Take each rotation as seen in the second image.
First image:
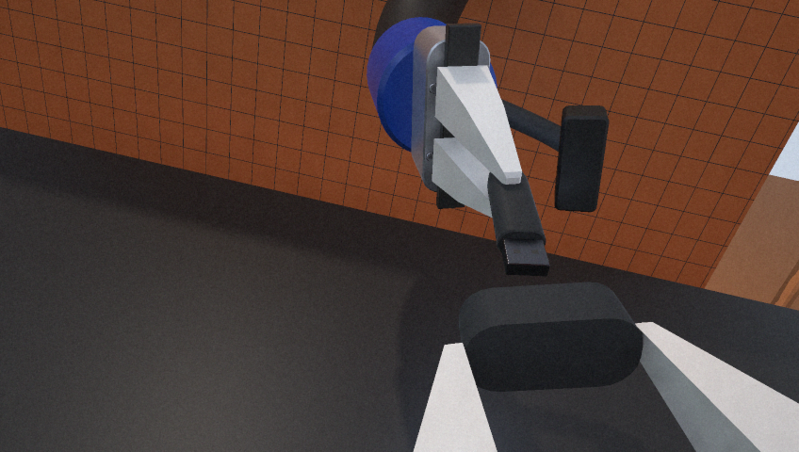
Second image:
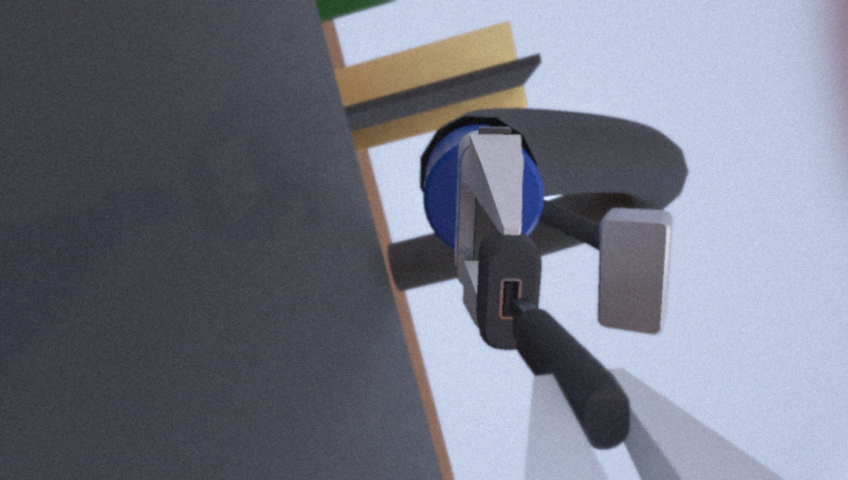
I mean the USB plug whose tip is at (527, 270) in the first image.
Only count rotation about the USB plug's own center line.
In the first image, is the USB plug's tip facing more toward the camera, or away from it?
Toward
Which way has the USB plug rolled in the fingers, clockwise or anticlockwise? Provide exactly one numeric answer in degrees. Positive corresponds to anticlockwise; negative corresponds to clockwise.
0.0
